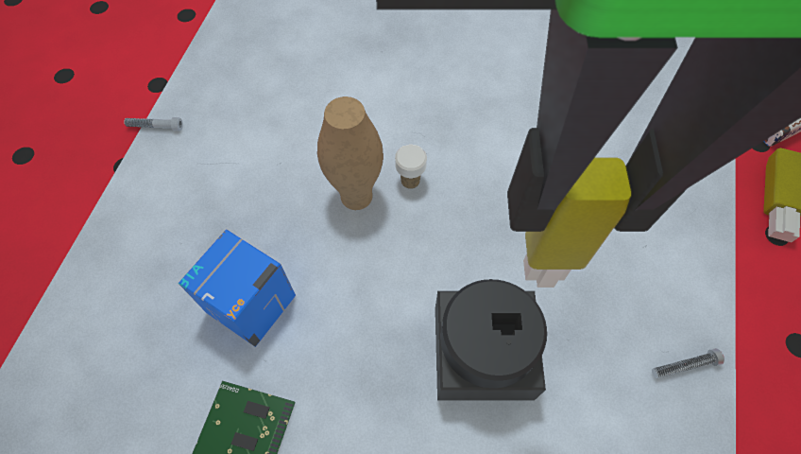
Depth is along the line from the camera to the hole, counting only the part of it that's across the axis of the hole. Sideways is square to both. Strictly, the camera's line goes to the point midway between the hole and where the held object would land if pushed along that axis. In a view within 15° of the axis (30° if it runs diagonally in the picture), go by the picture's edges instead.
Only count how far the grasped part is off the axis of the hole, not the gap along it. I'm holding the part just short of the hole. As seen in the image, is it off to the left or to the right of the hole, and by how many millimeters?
To the right, 2.7 mm
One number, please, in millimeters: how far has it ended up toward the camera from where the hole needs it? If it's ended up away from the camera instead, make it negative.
+4.8 mm
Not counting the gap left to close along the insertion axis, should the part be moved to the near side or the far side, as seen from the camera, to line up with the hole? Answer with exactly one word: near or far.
far
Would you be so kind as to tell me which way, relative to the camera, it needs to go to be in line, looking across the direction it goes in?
Away from the camera
